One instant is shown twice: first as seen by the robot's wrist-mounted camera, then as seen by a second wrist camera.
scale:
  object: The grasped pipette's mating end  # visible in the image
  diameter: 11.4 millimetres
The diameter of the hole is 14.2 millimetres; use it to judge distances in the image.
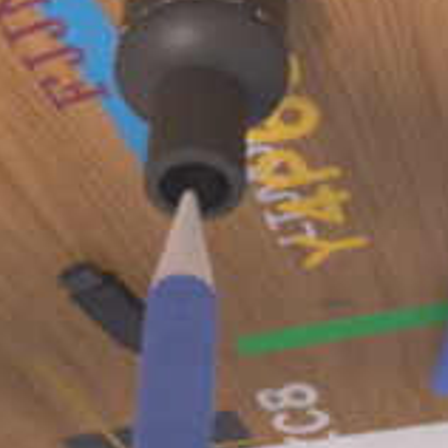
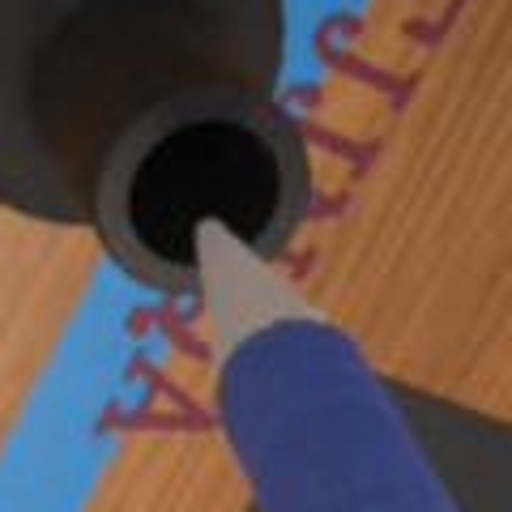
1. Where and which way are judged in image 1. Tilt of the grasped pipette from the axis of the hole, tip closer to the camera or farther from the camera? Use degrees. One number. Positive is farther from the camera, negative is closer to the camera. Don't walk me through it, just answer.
3
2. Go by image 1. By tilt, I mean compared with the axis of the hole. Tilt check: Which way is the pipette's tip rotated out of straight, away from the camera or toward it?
The tip is rotated 3° away from the camera.
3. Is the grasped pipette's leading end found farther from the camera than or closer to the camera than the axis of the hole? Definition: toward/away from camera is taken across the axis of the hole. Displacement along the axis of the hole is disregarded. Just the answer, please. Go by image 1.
Closer
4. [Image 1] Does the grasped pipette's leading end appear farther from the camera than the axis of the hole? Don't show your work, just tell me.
No
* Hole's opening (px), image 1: (194, 188)
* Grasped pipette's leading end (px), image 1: (189, 196)
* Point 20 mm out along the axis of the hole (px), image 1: (189, 265)
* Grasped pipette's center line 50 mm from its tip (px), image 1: (174, 409)
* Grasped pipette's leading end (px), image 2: (208, 231)
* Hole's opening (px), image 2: (204, 194)
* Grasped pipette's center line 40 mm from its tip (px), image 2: (340, 480)
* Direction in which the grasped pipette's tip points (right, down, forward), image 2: [-0.36, -0.52, 0.77]
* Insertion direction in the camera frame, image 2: [-0.40, -0.49, 0.77]
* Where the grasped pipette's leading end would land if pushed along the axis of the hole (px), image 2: (196, 213)
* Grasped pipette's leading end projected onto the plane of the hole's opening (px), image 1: (190, 182)
